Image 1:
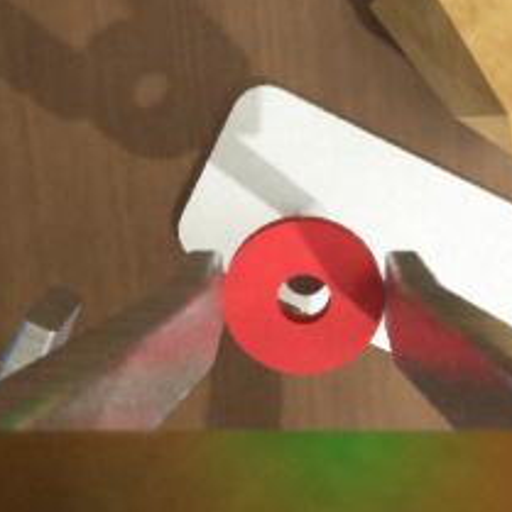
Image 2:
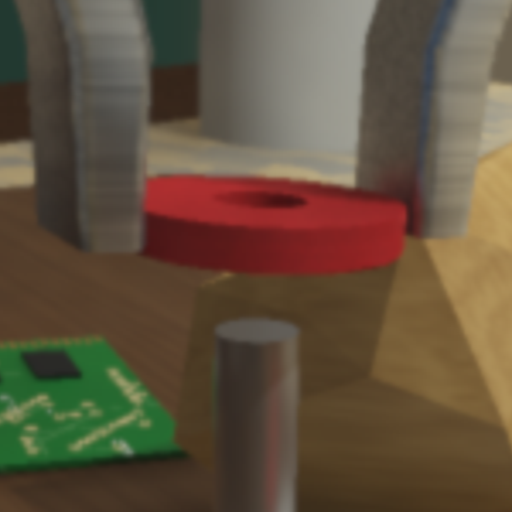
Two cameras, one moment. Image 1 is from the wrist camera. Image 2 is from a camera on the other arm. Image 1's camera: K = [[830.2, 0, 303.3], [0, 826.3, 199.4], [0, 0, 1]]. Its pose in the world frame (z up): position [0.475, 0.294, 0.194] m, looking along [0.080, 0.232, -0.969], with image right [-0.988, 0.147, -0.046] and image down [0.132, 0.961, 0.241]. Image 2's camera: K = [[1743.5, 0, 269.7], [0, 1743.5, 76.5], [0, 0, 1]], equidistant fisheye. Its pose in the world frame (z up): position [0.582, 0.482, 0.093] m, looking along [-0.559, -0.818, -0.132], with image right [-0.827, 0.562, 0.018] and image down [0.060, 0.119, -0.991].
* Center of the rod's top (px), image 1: (305, 275)
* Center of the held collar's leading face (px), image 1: (303, 291)
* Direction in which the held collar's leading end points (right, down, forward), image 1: [0.00, -0.23, 0.97]
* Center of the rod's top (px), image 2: (256, 330)
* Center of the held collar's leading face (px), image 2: (258, 244)
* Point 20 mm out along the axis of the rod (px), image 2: (260, 130)
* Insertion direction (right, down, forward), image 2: [-0.02, 0.99, 0.13]
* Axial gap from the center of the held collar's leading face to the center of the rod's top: 0.0088 m
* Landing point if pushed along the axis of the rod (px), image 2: (256, 330)
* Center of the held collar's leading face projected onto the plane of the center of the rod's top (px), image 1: (305, 274)
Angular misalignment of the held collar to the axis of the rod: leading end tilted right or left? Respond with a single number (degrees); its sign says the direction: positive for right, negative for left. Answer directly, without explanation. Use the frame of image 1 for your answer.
-3
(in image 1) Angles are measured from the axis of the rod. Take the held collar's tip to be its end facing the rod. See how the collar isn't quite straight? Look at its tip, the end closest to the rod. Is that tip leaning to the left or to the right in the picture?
Left
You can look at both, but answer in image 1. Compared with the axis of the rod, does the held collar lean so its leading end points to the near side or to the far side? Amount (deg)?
Far side, 1°
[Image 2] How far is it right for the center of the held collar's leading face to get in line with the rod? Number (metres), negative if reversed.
0.0000
